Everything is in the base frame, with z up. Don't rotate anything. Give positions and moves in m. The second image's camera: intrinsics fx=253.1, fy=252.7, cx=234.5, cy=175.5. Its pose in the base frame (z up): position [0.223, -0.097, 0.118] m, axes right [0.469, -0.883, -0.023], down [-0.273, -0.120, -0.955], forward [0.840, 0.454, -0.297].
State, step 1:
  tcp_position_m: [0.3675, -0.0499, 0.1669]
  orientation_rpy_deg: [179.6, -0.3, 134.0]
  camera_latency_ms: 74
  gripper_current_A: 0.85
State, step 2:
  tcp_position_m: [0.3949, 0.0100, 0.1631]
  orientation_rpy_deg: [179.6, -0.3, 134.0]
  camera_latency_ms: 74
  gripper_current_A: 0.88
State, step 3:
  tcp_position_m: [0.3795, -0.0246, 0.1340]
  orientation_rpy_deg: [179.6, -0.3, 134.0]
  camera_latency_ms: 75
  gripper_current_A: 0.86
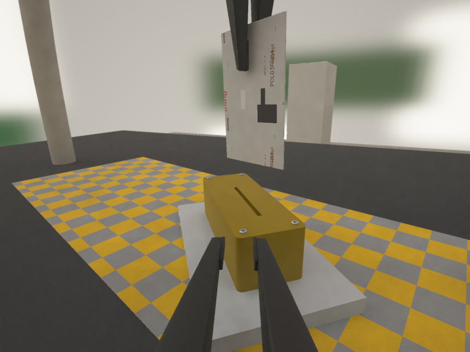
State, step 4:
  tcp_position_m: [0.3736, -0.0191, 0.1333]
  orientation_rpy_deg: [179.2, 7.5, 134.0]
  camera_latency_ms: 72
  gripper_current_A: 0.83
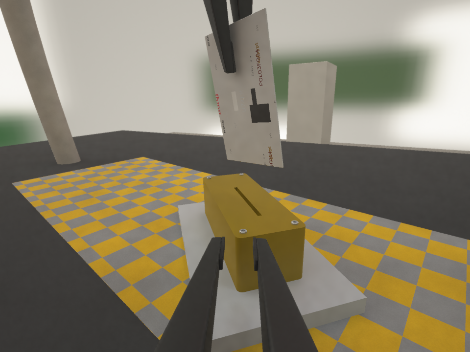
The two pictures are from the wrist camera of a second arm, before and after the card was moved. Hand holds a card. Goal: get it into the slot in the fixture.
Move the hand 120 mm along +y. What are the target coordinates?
[0.3736, 0.1009, 0.1333]
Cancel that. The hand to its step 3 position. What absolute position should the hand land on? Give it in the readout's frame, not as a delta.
[0.3795, -0.0246, 0.1340]
